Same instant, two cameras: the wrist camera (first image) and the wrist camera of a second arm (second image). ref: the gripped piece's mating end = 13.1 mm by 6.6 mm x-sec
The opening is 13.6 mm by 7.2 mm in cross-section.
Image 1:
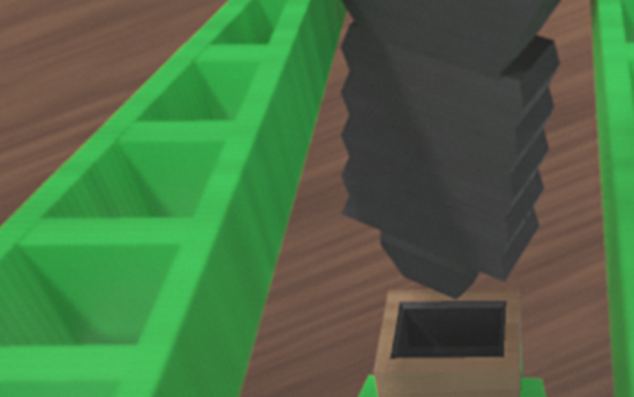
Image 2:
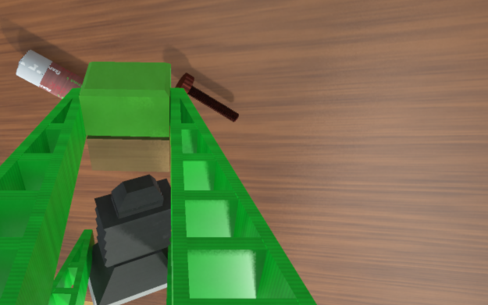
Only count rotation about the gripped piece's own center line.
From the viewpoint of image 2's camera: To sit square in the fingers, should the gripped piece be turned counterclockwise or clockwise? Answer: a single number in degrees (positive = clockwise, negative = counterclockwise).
23.3
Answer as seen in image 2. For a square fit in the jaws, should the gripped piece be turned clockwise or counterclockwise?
Clockwise
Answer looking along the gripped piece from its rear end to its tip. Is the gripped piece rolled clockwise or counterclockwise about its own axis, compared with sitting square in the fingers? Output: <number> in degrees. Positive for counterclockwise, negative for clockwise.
-23.3
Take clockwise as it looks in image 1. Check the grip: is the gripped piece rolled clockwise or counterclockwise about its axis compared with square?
Clockwise
